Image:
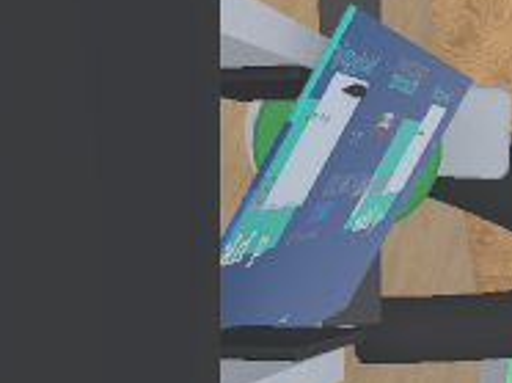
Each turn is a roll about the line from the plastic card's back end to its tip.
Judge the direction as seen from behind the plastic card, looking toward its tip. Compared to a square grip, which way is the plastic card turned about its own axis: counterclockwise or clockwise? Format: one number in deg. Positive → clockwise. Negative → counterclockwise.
30
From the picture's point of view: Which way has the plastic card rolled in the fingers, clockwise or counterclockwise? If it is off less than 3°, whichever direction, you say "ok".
clockwise
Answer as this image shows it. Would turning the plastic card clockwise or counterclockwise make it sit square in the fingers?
counterclockwise
